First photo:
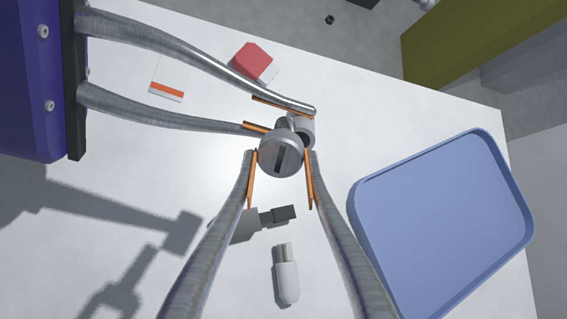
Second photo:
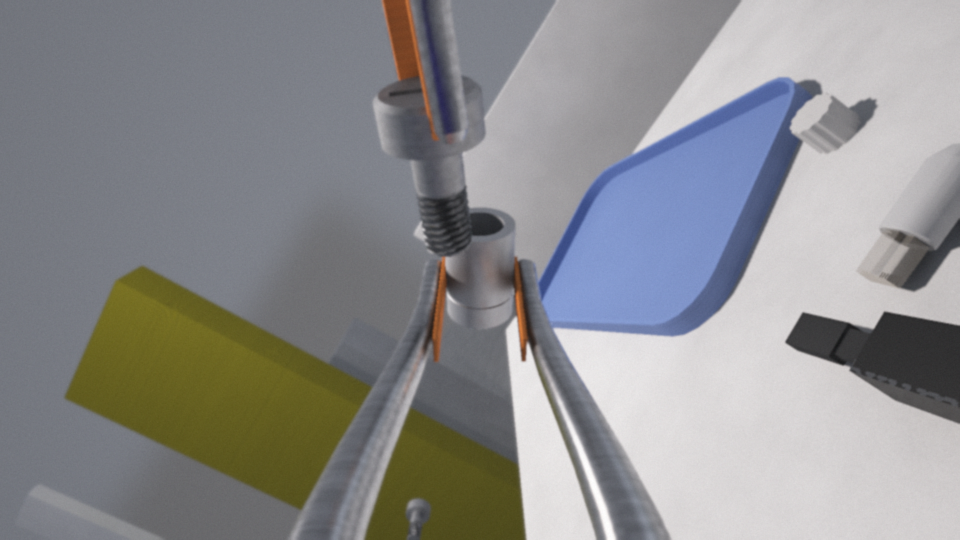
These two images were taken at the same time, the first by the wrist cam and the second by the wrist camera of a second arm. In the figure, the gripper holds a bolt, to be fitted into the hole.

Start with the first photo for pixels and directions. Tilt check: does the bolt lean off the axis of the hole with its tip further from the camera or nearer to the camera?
further
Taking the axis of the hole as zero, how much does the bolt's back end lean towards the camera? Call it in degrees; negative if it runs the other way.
6
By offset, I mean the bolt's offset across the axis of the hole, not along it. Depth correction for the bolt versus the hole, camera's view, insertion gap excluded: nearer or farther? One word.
farther
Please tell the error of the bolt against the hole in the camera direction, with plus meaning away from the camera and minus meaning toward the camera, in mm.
-9 mm
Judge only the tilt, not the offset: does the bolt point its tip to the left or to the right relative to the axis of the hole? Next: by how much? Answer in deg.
right, 1 degree
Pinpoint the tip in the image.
[285, 124]
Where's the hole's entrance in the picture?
[299, 140]
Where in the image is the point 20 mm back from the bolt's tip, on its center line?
[281, 145]
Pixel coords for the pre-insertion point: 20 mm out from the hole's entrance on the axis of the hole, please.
[298, 165]
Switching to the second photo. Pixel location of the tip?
[449, 244]
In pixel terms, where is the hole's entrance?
[479, 223]
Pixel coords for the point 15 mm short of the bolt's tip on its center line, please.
[439, 179]
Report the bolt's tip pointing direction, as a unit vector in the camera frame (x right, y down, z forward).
[0.09, 0.80, 0.59]
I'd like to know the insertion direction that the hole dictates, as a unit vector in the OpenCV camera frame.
[0.00, 0.83, 0.55]
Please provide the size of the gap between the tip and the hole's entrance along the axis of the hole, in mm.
1 mm
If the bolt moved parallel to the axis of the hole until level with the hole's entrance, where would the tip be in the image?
[449, 246]
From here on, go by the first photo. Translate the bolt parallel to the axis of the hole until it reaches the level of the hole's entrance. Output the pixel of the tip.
[285, 124]
